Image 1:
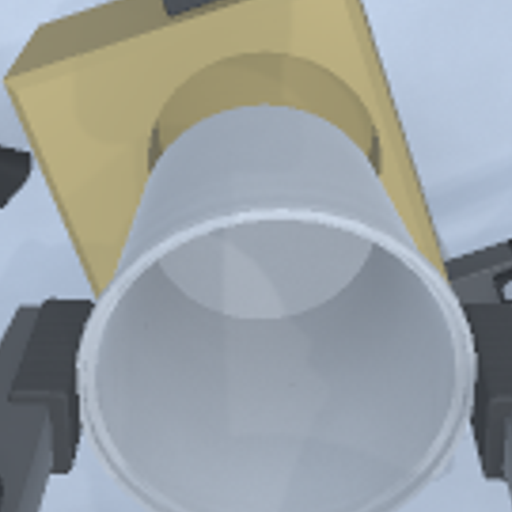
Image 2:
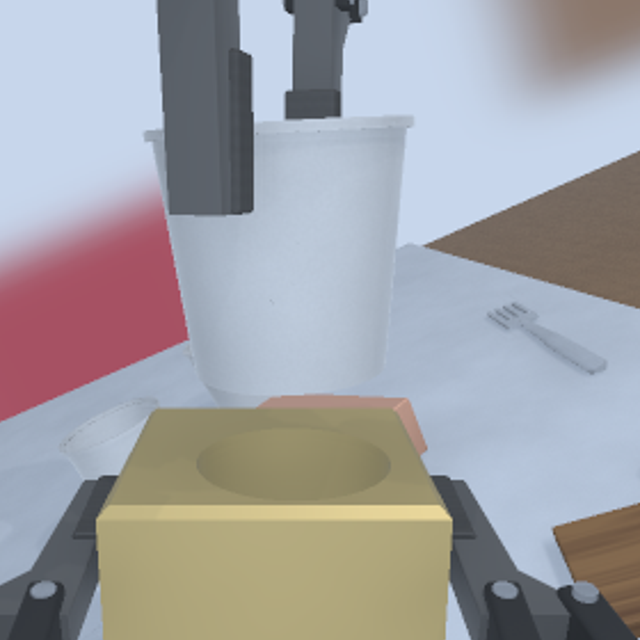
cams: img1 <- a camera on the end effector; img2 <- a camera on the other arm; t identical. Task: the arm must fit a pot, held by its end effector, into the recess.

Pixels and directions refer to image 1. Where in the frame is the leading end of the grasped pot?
[262, 217]

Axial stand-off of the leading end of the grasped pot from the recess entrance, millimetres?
22.8 mm

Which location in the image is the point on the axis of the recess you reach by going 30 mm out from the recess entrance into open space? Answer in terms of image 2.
[294, 334]

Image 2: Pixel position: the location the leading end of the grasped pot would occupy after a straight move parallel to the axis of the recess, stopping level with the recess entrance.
[289, 459]

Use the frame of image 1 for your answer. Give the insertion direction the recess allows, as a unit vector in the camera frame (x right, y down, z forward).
[0.03, -0.34, 0.94]

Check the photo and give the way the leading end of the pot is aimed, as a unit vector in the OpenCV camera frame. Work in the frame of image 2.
[0.05, 0.96, 0.28]

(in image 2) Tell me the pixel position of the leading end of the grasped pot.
[290, 365]

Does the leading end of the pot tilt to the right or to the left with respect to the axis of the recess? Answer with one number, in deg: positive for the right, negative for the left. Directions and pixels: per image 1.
-3

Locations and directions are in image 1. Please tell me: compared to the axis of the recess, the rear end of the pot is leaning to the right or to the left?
Right

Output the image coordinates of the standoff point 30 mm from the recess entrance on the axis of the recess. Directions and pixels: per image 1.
[262, 230]

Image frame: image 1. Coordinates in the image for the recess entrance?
[264, 163]

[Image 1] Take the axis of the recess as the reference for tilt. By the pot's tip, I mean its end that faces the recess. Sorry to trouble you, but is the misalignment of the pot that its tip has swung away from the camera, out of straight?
No

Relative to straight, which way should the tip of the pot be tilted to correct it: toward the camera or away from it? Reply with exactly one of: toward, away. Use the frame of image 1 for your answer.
away

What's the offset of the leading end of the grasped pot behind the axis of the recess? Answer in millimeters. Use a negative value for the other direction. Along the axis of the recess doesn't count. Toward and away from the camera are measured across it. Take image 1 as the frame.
0.9

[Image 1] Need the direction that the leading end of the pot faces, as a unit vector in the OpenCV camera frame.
[-0.02, -0.38, 0.92]

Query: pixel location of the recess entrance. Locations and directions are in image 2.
[293, 460]

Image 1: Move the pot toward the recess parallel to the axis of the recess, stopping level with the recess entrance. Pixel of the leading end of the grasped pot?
[264, 167]

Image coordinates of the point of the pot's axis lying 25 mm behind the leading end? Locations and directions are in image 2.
[284, 254]

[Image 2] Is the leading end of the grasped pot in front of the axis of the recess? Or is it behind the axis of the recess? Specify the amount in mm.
Behind, 0.3 mm

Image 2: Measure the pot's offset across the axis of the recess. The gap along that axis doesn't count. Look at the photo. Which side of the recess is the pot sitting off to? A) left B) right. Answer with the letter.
A
